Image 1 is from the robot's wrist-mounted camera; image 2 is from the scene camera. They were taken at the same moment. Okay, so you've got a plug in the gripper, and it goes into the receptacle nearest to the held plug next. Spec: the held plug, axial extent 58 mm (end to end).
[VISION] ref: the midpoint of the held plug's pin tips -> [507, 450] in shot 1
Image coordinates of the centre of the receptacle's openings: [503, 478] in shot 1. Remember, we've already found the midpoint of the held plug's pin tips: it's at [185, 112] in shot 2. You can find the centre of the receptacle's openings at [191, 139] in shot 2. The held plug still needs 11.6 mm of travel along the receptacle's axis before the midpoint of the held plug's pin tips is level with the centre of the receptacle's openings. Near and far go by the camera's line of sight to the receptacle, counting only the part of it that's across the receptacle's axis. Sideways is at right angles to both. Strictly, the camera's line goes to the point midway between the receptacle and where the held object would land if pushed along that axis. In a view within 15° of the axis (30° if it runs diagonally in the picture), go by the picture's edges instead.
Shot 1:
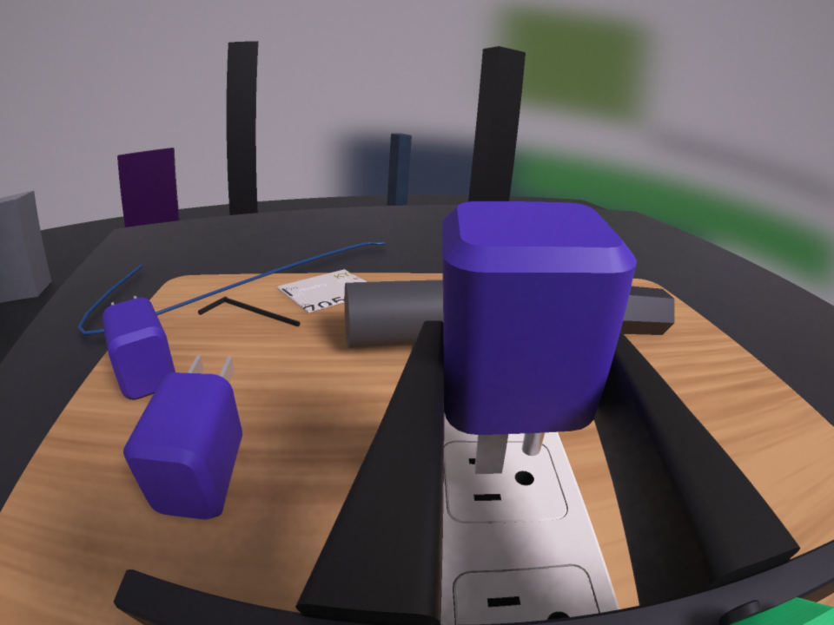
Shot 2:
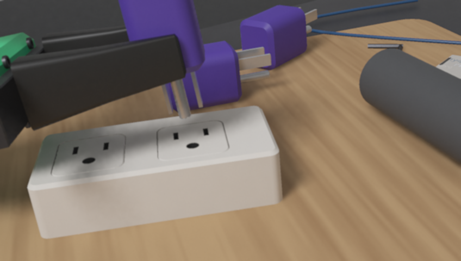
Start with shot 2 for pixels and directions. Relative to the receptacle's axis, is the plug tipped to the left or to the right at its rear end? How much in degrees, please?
left, 5.9°

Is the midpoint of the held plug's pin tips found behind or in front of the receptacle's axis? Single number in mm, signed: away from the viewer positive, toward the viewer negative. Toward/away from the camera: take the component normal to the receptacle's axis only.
1.5

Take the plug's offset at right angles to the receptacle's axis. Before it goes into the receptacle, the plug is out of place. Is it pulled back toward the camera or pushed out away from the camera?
Pushed out

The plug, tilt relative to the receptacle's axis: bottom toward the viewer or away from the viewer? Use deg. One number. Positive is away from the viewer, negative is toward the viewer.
-6.7

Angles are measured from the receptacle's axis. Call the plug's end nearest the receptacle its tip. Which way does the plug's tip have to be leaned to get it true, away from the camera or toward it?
Away

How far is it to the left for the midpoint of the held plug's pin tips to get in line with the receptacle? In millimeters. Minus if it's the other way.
-0.8

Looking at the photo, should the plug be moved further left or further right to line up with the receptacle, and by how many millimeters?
Further right, 0.8 mm
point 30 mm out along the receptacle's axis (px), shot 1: [529, 389]
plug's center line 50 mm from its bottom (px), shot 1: [531, 264]
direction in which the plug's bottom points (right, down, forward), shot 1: [0.05, 0.84, 0.54]
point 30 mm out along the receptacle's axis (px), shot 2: [182, 71]
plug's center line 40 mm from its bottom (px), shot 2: [161, 16]
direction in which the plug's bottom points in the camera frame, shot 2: [0.21, 0.92, 0.33]
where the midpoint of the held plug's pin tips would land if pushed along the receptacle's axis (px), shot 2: [189, 138]
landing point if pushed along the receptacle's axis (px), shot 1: [498, 480]

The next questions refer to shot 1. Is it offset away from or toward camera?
Toward

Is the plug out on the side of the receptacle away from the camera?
No
